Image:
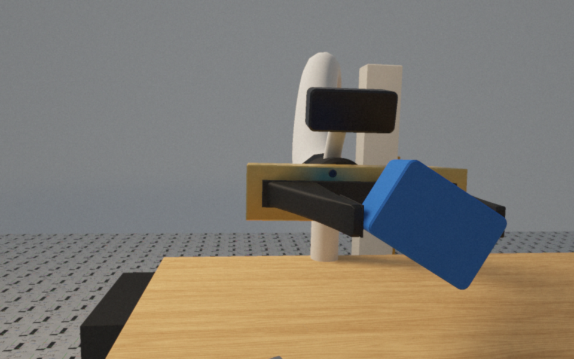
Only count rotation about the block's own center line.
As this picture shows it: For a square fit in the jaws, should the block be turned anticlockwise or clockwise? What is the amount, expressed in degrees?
31.2° anticlockwise
